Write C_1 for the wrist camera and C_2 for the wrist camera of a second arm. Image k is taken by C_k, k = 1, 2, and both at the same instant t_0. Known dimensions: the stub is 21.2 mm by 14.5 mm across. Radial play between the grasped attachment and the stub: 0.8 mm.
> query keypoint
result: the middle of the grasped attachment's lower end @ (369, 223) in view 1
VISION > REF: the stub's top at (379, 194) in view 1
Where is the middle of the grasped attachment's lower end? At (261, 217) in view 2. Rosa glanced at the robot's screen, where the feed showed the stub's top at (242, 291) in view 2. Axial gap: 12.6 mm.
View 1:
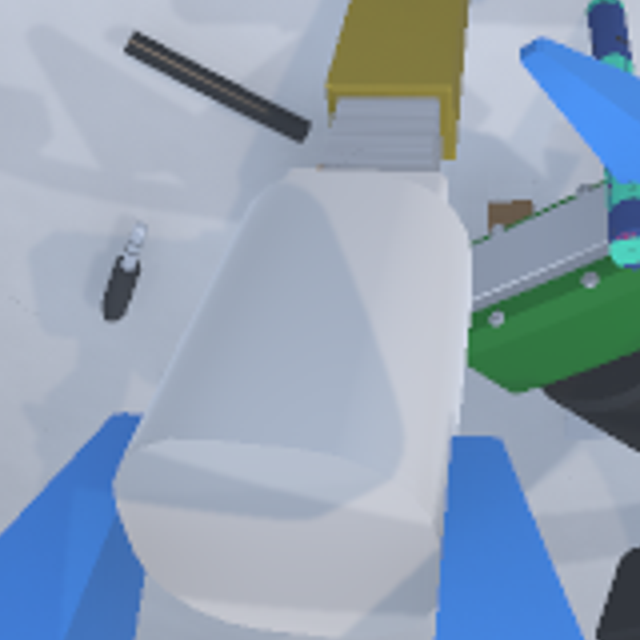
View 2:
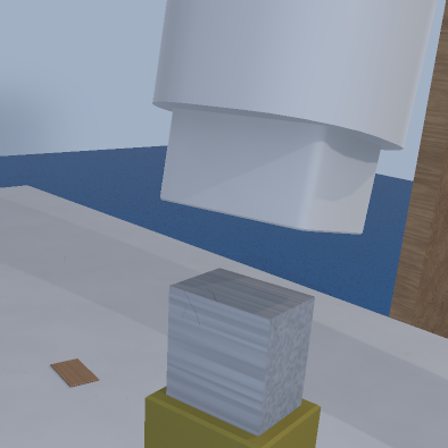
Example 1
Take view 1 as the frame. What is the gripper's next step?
Swing the grasped attachment's tail end 4° to the right and 11° further from the camera, pivoting on its leading end. Shift the grasped attachment 1 mm to the right and 4 mm further from the camera. Then push it straight on.
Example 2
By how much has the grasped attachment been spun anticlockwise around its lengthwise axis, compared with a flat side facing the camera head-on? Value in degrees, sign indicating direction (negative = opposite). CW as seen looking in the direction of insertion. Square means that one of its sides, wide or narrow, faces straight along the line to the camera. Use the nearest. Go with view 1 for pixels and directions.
+18
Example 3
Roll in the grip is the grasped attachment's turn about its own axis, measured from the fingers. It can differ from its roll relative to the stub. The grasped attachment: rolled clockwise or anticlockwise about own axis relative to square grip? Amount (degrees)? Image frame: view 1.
0°
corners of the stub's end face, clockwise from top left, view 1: (321, 164), (430, 166), (434, 221), (330, 219)
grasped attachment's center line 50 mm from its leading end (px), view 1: (316, 408)
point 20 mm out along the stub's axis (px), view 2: (251, 176)
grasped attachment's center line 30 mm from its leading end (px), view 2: (295, 32)
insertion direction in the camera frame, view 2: [-0.07, 0.91, 0.40]
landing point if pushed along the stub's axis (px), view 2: (256, 285)
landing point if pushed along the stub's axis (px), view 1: (377, 178)
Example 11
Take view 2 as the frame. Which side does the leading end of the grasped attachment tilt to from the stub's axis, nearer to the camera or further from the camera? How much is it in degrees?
nearer, 10°
